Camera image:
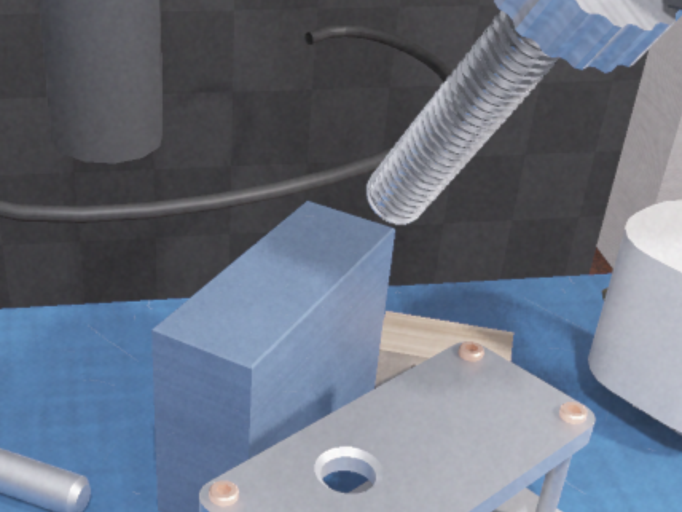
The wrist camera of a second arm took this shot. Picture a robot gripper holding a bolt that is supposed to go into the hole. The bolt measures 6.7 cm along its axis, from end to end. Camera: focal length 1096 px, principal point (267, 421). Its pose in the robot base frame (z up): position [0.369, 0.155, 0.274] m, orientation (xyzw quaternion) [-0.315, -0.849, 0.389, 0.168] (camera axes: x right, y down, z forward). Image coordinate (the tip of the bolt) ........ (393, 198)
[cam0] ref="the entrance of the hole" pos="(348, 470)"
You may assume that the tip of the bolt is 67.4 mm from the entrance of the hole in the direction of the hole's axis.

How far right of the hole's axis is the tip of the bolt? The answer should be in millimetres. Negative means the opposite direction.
2

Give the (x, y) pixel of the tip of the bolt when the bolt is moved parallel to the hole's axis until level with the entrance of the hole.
(359, 462)

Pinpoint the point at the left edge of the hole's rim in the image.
(321, 466)

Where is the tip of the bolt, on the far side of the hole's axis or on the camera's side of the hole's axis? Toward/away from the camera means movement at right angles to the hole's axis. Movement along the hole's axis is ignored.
far side

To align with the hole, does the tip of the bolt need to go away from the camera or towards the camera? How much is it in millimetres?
towards, 3 mm

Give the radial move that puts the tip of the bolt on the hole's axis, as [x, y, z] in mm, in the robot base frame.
[3.8, 0.2, 0.0]

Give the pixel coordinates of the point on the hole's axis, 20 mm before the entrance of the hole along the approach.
(357, 401)

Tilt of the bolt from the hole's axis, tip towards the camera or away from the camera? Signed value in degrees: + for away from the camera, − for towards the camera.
26

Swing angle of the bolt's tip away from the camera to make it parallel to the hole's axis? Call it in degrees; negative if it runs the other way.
-26

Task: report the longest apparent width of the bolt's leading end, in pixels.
60 px

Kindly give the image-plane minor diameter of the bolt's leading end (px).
46 px

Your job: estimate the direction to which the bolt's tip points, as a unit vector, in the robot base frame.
[-0.07, -0.54, -0.84]

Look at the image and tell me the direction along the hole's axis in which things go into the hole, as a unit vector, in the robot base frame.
[0.00, 0.00, -1.00]

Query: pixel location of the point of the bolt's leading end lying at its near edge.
(385, 221)

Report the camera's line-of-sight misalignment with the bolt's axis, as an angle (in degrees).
42°

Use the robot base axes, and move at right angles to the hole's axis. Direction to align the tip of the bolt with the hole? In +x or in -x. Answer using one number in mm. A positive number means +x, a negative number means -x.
4

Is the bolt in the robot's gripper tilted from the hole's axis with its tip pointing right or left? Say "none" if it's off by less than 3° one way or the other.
left

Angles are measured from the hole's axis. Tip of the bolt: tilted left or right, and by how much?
Left by 21°
